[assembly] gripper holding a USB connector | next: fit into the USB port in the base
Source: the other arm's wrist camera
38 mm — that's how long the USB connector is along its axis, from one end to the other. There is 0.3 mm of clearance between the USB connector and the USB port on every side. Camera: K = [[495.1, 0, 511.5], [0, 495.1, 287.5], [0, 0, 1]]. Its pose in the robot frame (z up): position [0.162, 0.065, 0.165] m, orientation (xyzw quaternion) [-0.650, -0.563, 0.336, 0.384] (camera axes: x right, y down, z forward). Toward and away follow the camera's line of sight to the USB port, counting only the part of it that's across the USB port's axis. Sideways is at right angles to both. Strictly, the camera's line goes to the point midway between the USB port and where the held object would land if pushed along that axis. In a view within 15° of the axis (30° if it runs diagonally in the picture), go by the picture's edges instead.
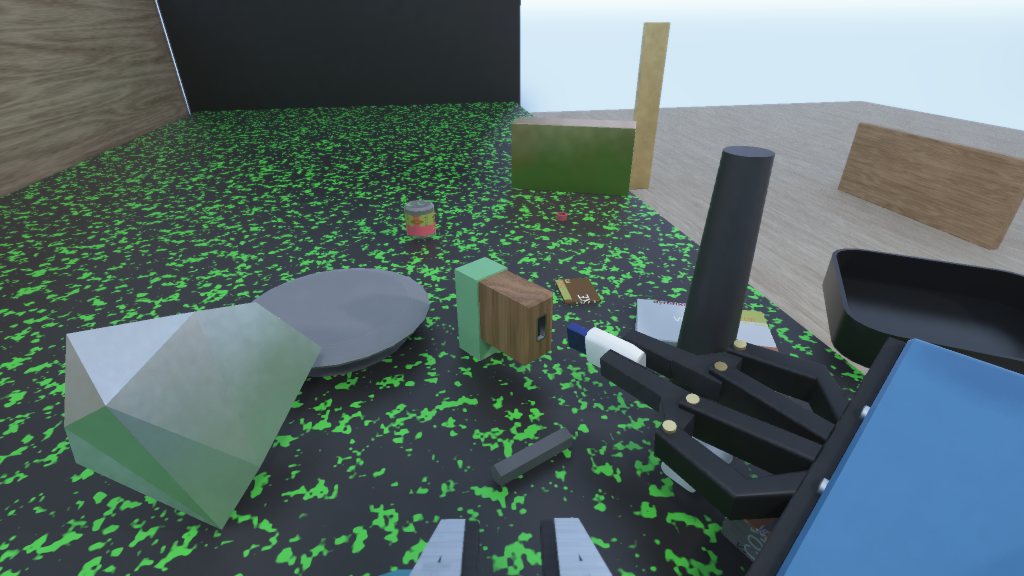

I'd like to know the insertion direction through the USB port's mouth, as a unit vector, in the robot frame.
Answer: [-0.81, -0.58, 0.00]

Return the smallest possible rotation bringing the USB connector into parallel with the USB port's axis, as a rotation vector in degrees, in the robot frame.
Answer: [-1, 1, -1]
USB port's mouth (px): [541, 327]
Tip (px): [570, 334]
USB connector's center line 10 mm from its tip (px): [587, 342]
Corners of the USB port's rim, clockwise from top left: [538, 318], [545, 314], [544, 336], [537, 340]
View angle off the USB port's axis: 56 deg
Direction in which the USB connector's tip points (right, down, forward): [-0.70, -0.32, 0.64]
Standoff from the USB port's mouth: 15.9 mm
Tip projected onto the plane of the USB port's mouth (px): [545, 321]
